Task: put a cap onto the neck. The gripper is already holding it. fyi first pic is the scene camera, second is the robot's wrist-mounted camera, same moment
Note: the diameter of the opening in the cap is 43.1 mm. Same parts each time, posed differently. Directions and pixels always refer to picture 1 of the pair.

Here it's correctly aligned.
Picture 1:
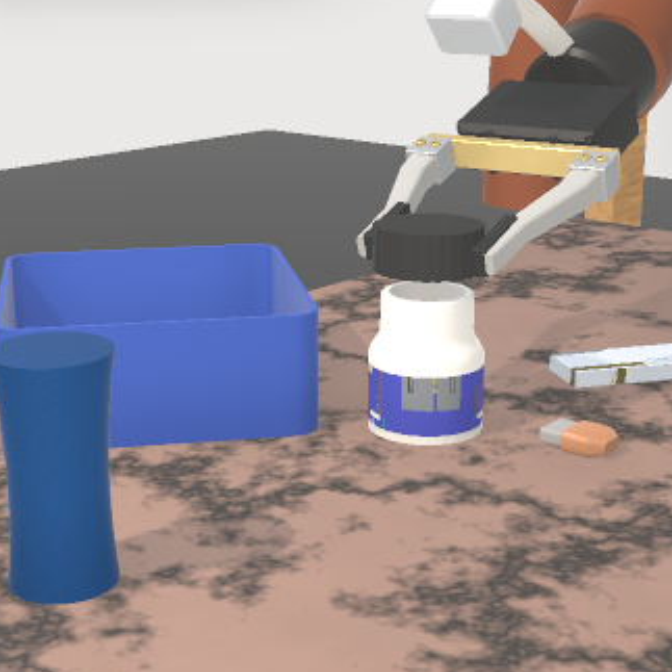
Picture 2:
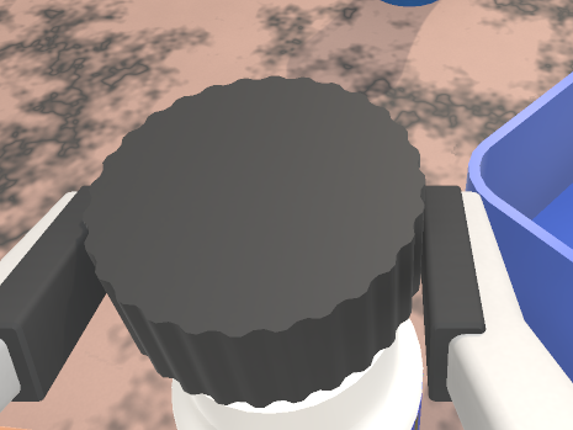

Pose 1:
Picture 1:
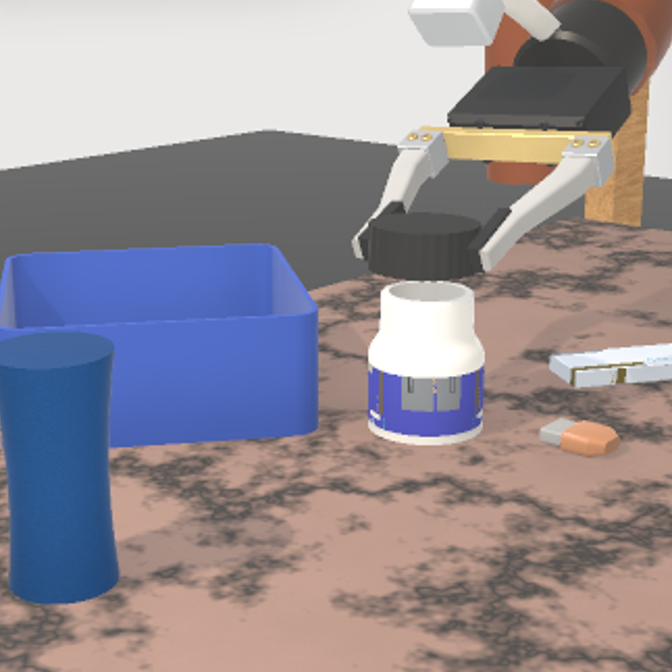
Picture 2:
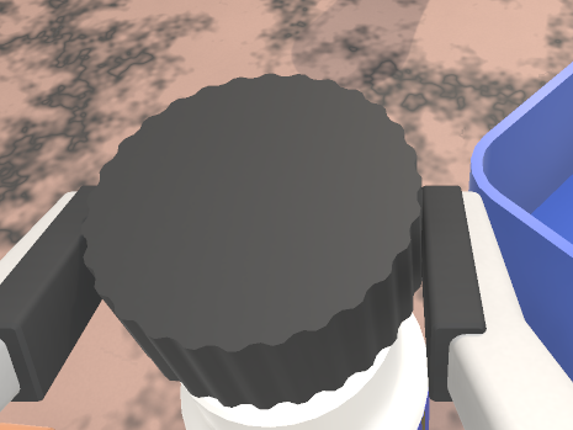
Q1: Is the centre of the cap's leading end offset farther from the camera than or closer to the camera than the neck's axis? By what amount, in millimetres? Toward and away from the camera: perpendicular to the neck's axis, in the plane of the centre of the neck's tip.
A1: Closer, 1.7 mm
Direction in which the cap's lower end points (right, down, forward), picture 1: [0.00, 0.96, 0.26]

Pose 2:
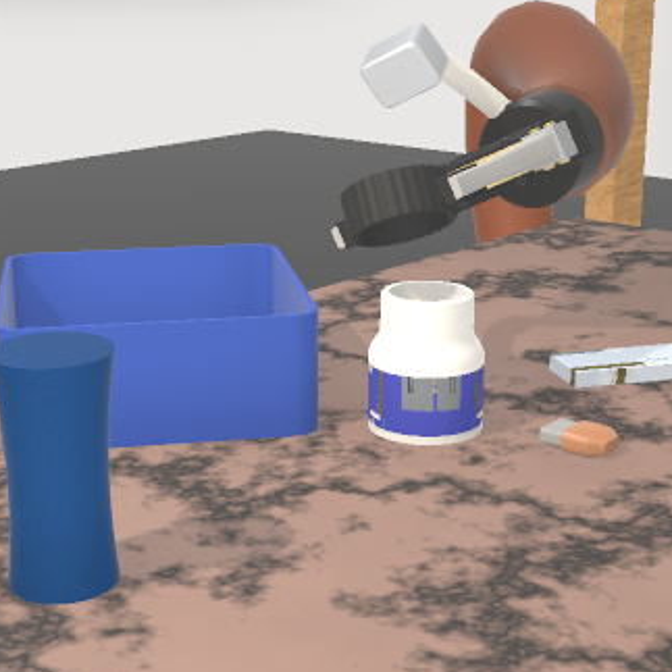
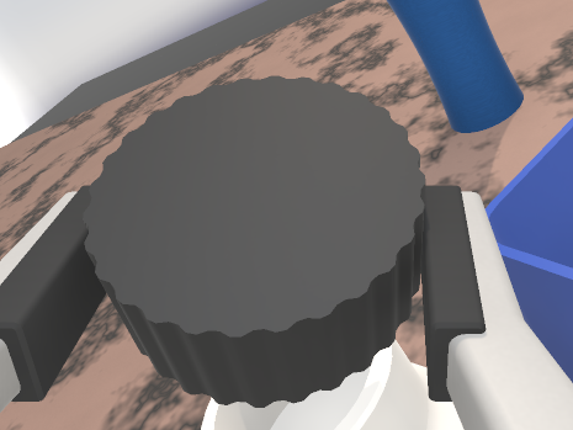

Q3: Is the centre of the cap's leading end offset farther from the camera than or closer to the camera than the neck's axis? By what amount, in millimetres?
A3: Farther, 6.2 mm
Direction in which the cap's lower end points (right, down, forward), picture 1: [0.21, 0.95, -0.22]

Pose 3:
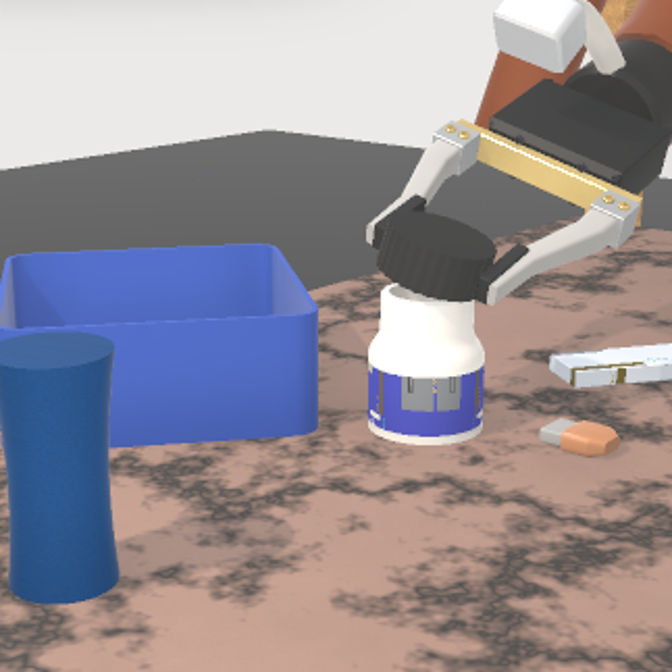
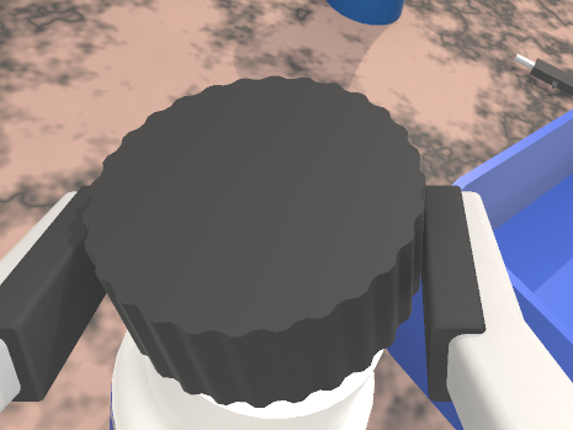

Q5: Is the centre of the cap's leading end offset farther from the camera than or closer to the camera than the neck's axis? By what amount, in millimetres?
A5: Closer, 2.3 mm
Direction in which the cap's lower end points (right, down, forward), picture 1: [-0.25, 0.88, 0.41]

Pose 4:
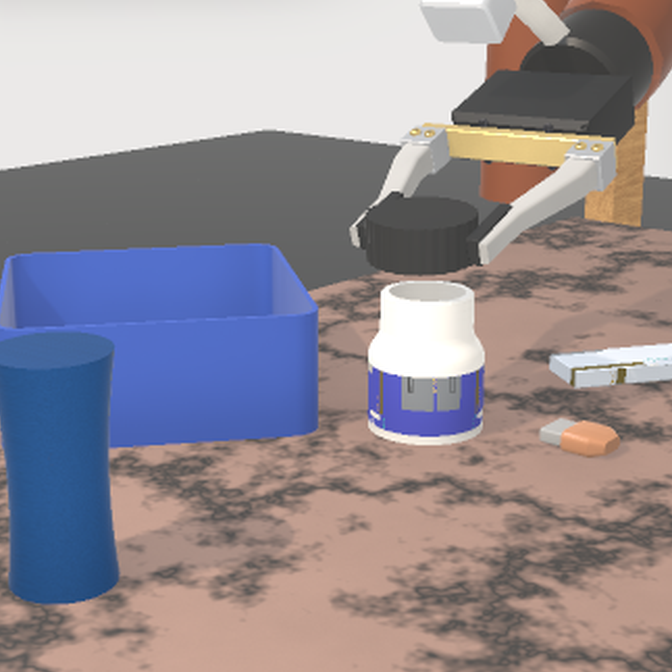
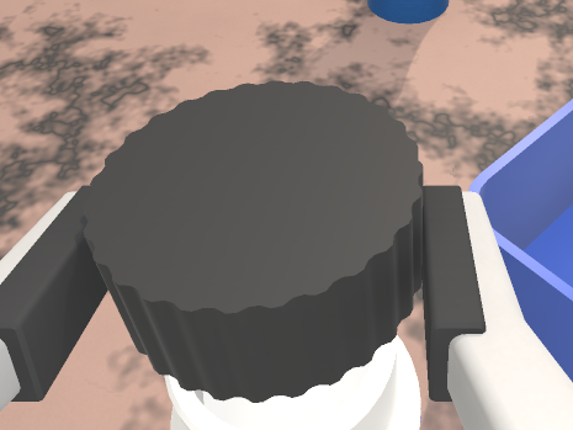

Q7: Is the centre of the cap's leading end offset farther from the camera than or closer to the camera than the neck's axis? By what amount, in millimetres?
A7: Closer, 3.4 mm
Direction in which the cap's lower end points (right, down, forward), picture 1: [0.05, 0.93, 0.37]

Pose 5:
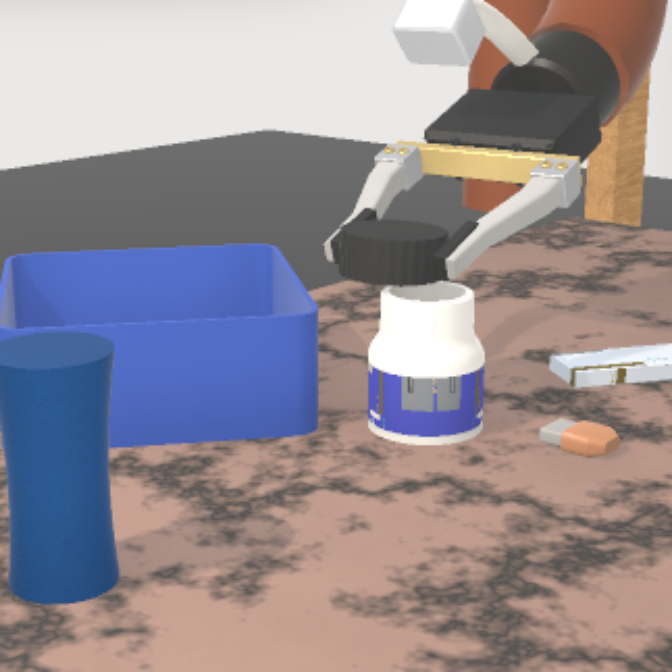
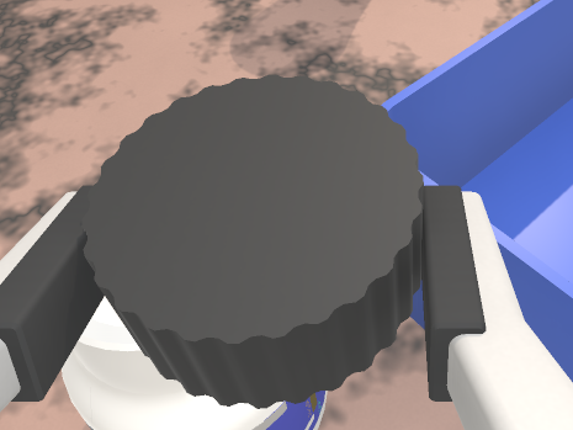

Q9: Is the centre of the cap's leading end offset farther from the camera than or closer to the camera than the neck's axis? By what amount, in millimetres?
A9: Farther, 17.3 mm
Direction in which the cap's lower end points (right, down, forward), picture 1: [-0.03, 0.96, 0.26]
